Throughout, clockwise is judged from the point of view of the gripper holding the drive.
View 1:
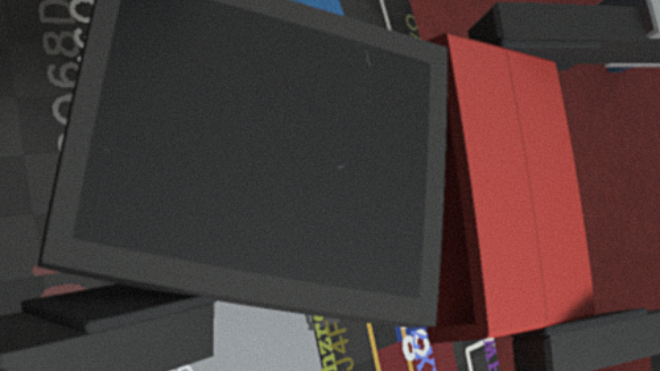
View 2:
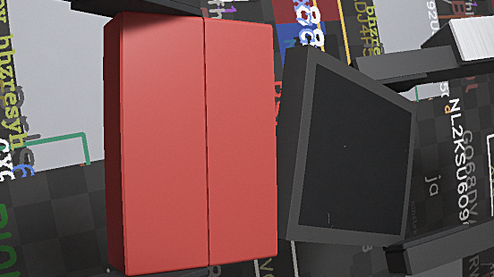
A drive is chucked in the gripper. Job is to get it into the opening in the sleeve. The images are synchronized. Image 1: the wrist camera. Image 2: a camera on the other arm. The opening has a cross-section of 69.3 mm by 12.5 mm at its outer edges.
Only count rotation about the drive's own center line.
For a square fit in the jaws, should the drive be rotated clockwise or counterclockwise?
clockwise

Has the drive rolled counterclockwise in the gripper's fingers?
yes
